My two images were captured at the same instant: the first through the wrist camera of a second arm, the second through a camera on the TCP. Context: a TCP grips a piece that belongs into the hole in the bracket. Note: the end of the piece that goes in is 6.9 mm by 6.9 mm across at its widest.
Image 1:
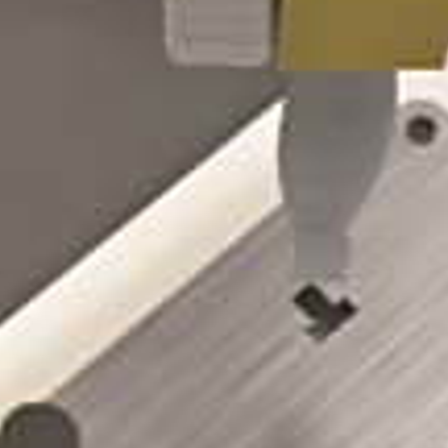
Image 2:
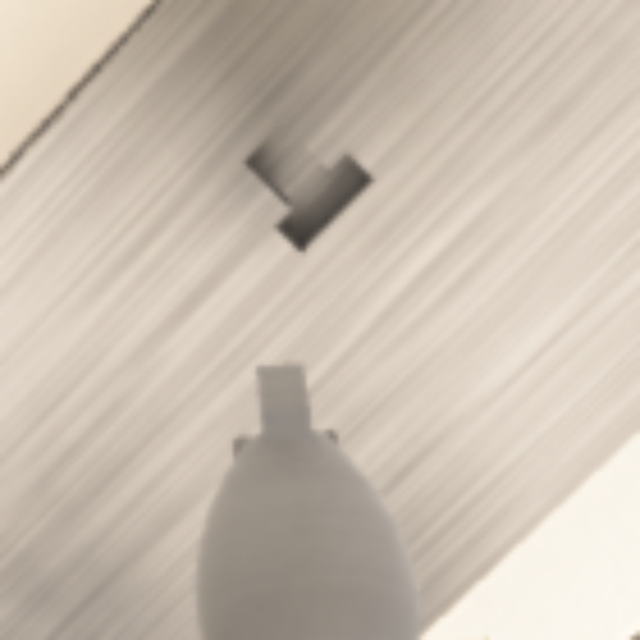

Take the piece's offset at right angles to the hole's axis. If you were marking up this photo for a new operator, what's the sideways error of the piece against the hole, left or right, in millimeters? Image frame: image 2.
Left, 2.6 mm
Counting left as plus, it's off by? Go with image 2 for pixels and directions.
2.6 mm
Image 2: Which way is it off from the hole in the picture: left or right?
Left
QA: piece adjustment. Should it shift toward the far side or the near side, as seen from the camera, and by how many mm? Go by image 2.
Near side, 7.6 mm
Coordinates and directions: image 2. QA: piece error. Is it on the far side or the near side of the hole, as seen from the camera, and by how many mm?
Far side, 7.6 mm
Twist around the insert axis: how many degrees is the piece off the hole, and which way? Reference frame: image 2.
42°, clockwise
